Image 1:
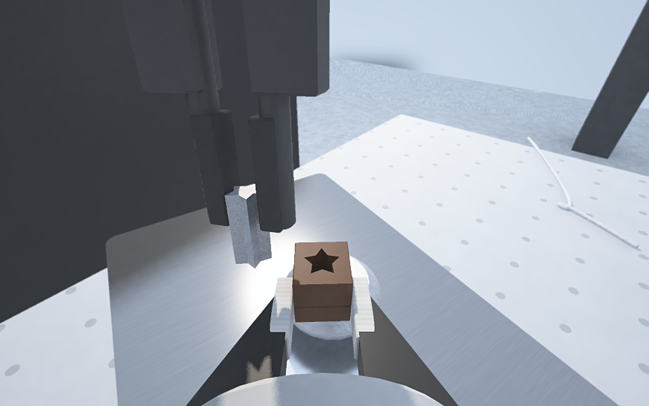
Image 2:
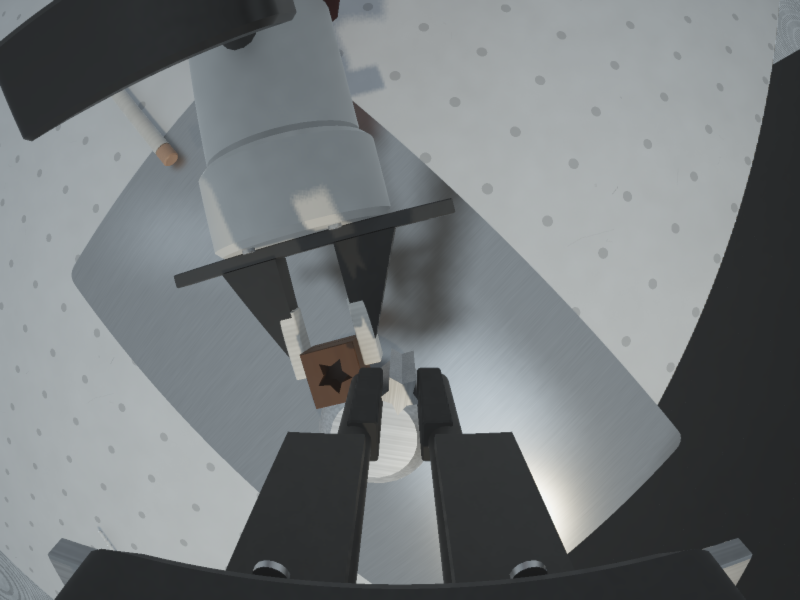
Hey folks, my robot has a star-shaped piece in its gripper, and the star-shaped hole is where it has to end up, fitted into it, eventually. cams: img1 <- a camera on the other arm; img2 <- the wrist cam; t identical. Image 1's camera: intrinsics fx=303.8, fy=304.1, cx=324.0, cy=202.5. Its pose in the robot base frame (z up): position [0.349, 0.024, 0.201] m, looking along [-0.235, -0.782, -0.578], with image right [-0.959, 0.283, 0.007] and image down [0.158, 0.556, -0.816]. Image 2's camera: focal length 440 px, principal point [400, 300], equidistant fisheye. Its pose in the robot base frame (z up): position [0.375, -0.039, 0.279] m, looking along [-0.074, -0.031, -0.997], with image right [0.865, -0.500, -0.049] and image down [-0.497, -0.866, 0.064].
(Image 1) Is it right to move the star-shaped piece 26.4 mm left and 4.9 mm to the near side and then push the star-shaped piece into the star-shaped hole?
No. That move goes the wrong way. Tilt the star-shaped piece's tail end 10° to the near side, pivoting on its tip. Turn it 23° counterclockwise, as seen from its tail end. Shift the star-shaped piece 26.4 mm right and 4.9 mm to the near side. Then guide it straight in.
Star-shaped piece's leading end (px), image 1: [253, 257]
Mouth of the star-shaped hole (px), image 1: [322, 261]
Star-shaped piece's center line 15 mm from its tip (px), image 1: [249, 224]
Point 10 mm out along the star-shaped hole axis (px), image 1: [322, 242]
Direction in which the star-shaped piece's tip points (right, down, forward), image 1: [0.00, 0.90, 0.44]
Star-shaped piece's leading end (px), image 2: [400, 363]
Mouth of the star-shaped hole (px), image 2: [333, 376]
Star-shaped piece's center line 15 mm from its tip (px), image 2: [400, 379]
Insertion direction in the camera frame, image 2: [0.05, -0.06, 1.00]
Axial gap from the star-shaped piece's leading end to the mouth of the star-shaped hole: 1.3 mm
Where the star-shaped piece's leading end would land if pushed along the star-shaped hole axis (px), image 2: [400, 363]
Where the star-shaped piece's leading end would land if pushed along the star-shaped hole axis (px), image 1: [254, 259]

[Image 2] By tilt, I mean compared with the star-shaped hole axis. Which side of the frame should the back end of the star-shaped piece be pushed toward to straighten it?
Left

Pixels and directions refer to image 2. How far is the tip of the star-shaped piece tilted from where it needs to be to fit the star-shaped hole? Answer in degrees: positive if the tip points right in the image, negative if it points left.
-3°

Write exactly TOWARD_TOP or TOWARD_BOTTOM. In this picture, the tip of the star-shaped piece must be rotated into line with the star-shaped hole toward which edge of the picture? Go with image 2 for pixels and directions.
TOWARD_BOTTOM

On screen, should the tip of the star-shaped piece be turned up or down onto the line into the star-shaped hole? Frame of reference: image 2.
down
